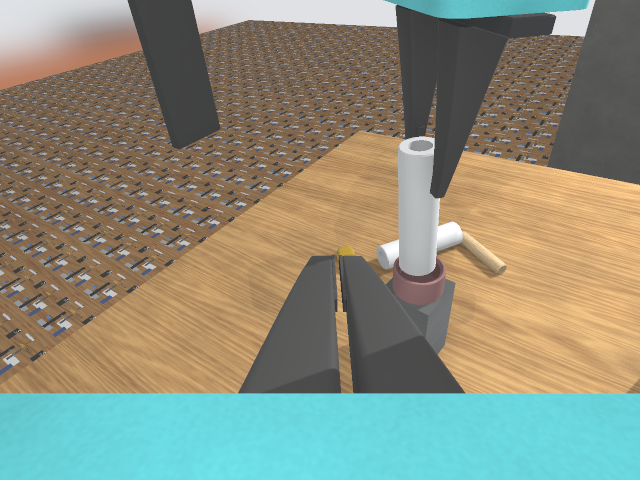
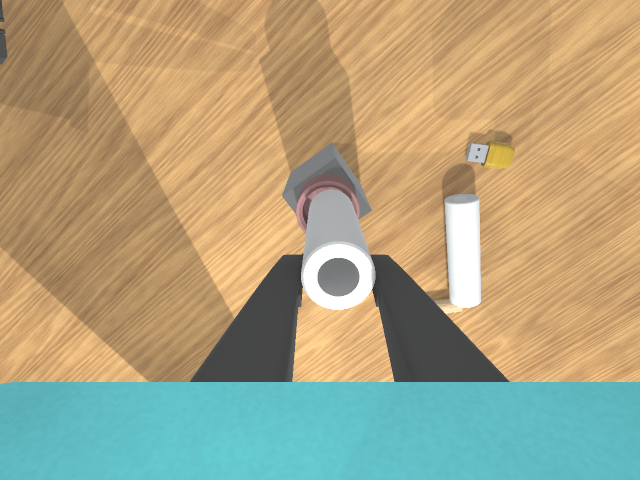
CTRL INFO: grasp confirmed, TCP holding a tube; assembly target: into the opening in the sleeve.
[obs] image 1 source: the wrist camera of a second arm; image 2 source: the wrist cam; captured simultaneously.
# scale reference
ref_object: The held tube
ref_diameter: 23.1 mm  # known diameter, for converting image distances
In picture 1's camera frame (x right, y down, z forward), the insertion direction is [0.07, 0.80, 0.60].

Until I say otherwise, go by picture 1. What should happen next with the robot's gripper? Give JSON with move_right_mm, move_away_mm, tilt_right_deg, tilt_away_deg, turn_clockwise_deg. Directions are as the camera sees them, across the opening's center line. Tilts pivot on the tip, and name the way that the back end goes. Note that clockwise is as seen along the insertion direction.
{"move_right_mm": 1.7, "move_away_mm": -1.1, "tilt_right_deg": 3, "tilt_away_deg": 2, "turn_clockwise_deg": 0}
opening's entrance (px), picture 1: (419, 266)
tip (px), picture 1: (417, 263)
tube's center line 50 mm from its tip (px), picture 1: (418, 198)
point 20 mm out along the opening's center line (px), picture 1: (421, 242)
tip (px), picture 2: (331, 211)
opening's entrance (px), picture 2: (327, 212)
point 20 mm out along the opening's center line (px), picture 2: (328, 225)
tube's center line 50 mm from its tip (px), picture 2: (334, 243)
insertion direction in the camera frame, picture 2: [0.00, -0.37, 0.93]
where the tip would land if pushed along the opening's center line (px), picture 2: (331, 210)
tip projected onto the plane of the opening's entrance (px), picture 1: (417, 265)
